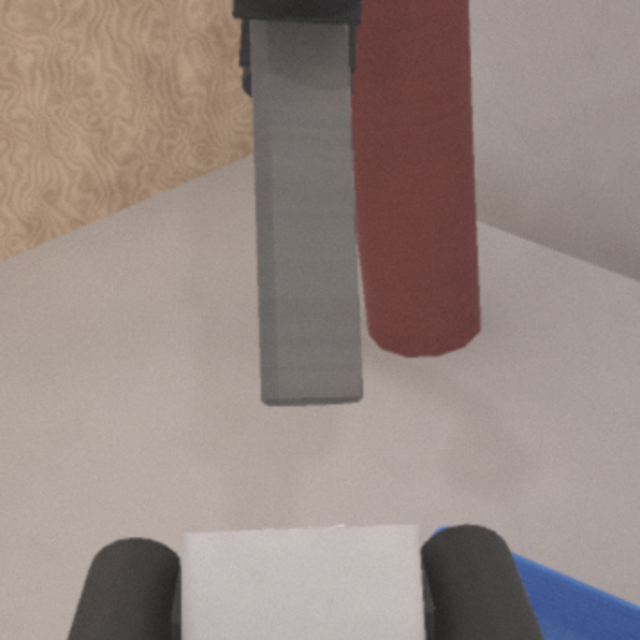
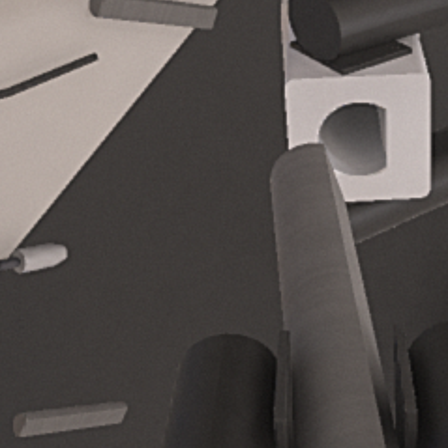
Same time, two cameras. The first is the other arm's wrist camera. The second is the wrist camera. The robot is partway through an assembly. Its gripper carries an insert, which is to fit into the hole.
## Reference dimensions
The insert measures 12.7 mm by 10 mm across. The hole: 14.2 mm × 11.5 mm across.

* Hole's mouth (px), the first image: (299, 528)
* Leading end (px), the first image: (312, 403)
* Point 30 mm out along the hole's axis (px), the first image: (291, 269)
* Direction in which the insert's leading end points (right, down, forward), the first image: [0.04, 0.99, -0.13]
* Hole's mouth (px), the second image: (359, 140)
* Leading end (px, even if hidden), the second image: (311, 177)
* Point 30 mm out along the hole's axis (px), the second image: (369, 239)
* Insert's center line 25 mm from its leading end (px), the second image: (327, 271)
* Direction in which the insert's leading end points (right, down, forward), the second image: [-0.16, -0.44, 0.89]
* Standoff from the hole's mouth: 15.0 mm
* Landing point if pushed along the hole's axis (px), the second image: (311, 132)
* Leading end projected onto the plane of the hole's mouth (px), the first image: (317, 527)
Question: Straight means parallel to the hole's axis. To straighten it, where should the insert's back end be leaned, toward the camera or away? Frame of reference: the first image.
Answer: It should be leaned away from the camera.
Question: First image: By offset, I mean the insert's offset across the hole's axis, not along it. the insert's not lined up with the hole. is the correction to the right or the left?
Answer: to the left
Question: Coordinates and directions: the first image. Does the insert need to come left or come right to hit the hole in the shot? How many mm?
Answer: Left, 2.0 mm
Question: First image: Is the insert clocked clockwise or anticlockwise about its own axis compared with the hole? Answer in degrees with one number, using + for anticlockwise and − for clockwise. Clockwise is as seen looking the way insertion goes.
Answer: 16
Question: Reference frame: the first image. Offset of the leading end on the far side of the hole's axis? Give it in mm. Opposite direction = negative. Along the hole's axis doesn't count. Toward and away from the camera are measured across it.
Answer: 8.1
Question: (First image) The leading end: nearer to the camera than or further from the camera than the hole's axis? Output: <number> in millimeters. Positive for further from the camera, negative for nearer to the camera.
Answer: 8.1
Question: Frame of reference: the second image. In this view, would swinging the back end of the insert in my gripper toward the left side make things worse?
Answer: No
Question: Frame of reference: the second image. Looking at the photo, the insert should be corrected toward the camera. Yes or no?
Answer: No
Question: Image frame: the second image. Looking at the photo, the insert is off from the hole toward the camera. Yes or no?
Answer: Yes
